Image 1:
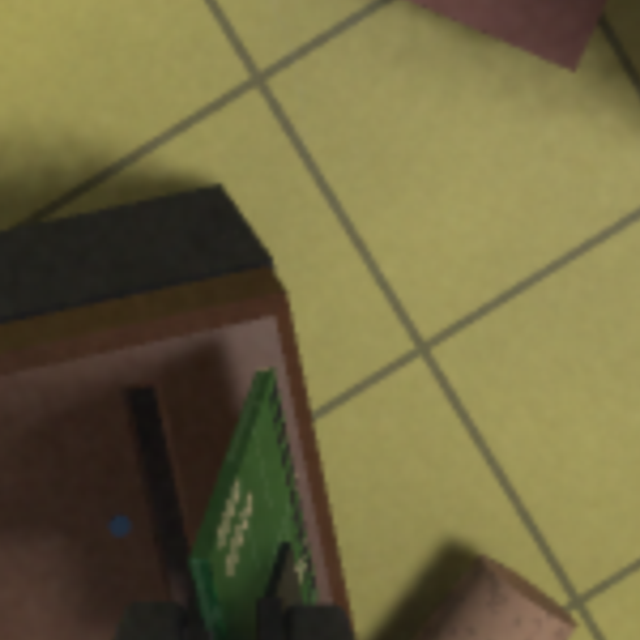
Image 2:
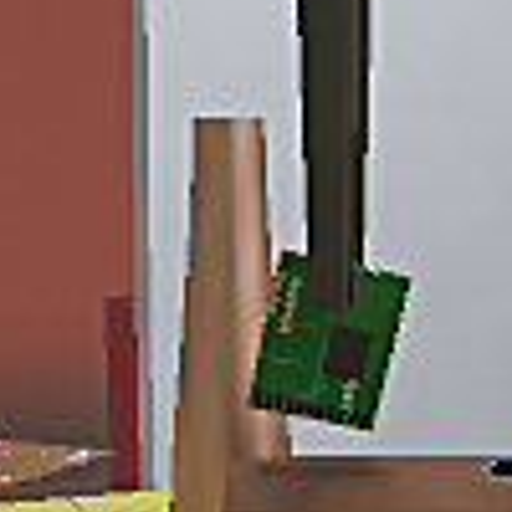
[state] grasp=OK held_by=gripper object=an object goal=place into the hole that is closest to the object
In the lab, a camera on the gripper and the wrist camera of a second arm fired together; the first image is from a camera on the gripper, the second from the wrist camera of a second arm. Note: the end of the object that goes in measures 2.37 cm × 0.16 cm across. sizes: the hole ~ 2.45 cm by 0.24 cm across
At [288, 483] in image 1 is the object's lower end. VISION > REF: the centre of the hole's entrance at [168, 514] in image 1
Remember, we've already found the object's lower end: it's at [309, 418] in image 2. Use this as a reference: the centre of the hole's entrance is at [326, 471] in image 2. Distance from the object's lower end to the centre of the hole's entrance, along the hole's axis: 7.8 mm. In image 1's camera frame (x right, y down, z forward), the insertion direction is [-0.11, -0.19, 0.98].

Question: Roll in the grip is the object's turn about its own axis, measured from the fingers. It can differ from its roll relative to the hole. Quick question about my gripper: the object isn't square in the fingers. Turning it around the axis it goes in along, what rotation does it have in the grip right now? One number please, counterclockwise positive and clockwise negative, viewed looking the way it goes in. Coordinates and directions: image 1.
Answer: 11°
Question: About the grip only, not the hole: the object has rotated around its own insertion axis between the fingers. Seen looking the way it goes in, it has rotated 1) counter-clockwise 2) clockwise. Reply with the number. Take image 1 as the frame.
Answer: 1
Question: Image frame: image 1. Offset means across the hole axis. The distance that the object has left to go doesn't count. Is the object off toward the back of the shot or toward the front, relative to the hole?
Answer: Toward the front
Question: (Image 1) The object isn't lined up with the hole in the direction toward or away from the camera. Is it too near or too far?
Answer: Too near
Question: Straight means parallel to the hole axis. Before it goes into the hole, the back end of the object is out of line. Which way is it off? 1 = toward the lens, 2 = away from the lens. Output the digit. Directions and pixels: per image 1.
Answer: 2
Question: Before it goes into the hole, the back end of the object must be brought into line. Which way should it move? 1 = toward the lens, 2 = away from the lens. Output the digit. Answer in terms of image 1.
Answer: 1
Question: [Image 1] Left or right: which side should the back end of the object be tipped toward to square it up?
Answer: Right
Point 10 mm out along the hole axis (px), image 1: [176, 545]
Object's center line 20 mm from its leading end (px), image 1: [251, 606]
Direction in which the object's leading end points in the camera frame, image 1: [0.17, -0.44, 0.88]
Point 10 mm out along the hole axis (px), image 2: [326, 416]
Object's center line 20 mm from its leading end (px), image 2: [332, 322]
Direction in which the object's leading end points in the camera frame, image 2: [-0.21, 0.85, 0.48]
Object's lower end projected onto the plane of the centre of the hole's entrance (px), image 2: [309, 459]
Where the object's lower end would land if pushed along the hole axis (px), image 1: [278, 460]
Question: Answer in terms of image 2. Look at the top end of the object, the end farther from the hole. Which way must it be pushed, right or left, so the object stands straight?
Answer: Left
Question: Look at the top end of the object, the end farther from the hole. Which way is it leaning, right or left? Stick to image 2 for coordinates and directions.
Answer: Right
